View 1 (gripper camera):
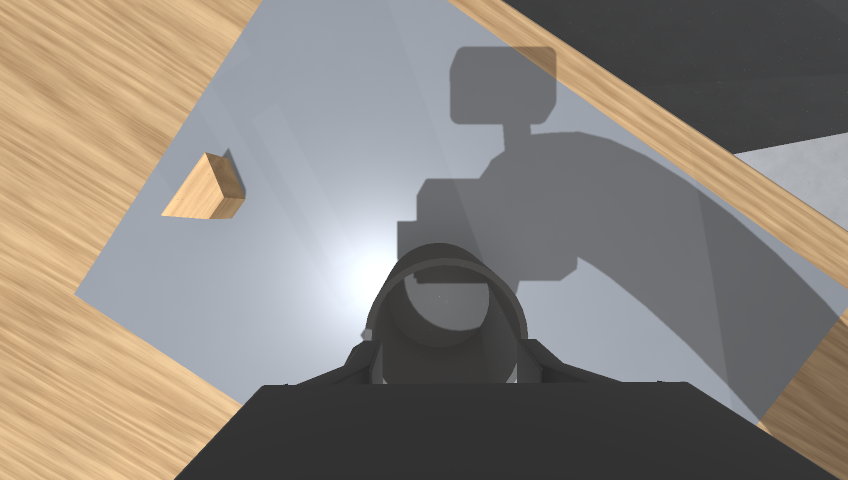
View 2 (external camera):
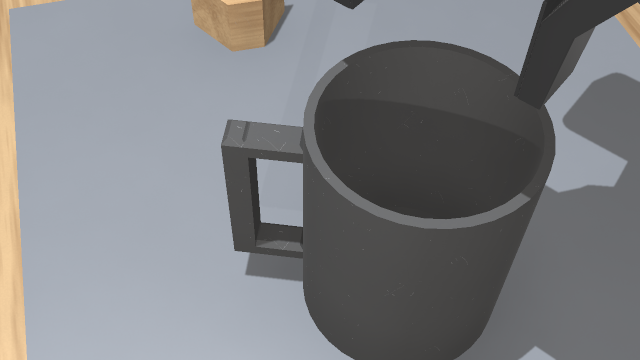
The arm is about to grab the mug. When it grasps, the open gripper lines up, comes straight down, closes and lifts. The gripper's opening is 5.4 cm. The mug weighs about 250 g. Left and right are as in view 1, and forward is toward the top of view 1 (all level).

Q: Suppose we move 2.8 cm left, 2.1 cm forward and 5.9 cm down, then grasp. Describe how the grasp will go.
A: It's held firmly, and lifts cleanly.

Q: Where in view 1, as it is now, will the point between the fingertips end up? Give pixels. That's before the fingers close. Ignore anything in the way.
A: (390, 284)

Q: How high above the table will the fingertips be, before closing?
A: 7.8 cm

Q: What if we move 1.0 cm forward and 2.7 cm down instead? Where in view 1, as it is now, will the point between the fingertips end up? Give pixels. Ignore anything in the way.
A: (446, 320)

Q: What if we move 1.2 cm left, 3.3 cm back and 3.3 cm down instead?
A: (421, 403)
